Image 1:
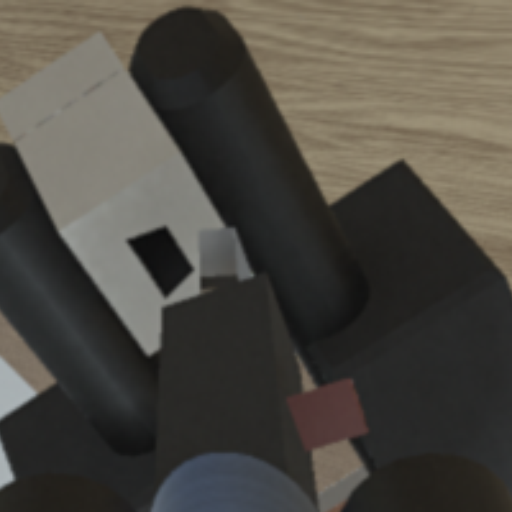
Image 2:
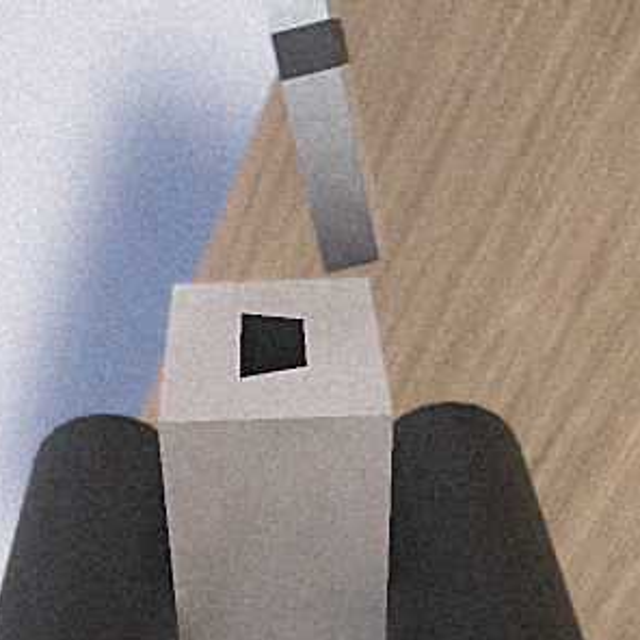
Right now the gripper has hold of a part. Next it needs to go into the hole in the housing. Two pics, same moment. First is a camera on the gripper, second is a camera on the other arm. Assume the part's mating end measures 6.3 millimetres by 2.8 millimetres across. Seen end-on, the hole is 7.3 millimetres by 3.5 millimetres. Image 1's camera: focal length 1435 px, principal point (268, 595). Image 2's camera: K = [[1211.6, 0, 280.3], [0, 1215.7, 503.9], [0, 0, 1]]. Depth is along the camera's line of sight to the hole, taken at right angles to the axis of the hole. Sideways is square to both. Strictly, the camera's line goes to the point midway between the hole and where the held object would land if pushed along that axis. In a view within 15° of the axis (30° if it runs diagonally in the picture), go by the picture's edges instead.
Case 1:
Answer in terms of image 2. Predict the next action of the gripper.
Swing the part's rear end 12° to the right and 16° nearer to the camera, pivoting on its tip. Twist it 9° anticlockwise, as seen from its rear end. Shift the part 4.6 mm to the left. Then push it straight in.
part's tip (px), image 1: (227, 257)
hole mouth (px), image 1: (163, 259)
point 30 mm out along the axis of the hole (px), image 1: (291, 478)
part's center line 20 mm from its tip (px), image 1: (234, 372)
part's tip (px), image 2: (358, 257)
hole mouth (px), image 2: (272, 343)
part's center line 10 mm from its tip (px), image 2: (315, 58)
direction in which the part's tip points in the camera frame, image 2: [0.24, 0.91, 0.33]
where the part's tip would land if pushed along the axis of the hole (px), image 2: (357, 339)
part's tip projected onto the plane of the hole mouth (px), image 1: (208, 228)
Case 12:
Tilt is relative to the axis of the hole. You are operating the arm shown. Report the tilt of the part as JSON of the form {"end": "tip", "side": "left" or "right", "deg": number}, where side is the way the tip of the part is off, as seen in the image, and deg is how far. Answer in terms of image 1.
{"end": "tip", "side": "right", "deg": 12}
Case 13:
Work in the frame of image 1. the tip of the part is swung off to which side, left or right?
right
